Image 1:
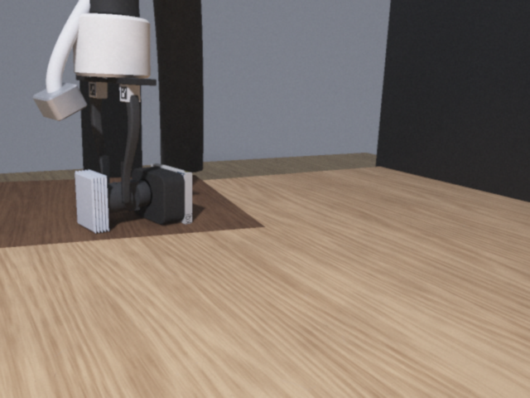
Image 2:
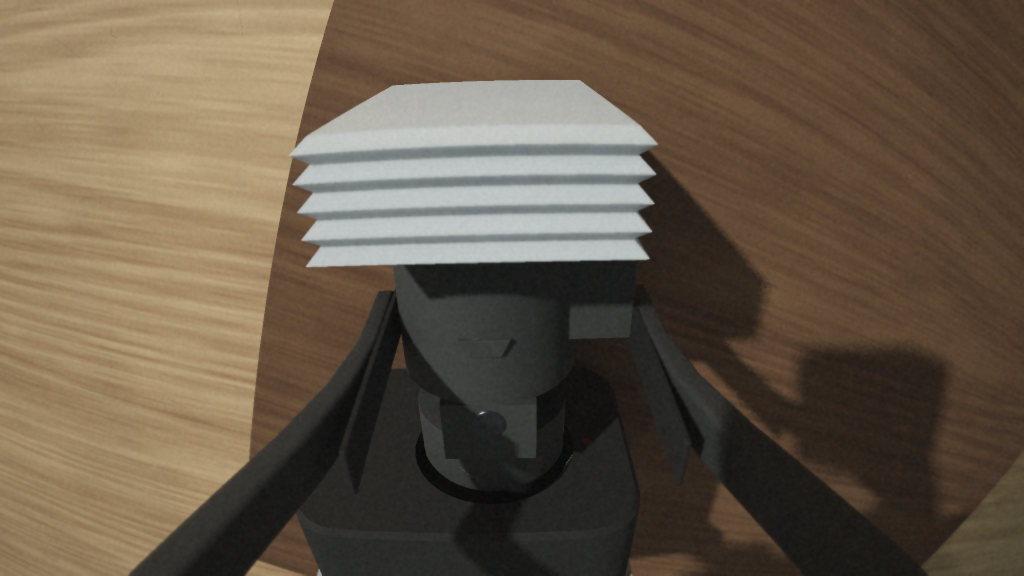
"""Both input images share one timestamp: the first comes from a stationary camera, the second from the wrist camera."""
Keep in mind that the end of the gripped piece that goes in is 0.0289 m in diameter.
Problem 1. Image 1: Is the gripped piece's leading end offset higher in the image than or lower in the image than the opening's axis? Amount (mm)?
0.1 mm lower
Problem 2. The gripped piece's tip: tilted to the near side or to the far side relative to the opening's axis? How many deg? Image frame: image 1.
0 degrees
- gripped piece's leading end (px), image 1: (144, 193)
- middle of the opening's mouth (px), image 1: (144, 192)
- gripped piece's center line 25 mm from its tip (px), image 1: (123, 196)
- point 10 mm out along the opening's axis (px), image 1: (136, 194)
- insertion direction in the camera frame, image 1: [0.73, -0.13, 0.67]
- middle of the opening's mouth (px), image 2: (494, 445)
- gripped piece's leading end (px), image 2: (494, 443)
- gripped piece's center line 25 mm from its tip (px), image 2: (489, 343)
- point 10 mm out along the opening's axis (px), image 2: (492, 408)
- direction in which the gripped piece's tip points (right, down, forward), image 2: [0.02, 0.90, 0.44]
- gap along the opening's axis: 0.3 mm
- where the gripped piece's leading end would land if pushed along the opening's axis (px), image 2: (494, 444)
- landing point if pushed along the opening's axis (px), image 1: (144, 193)
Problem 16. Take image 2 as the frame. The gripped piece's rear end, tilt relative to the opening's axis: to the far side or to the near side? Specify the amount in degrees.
0 degrees
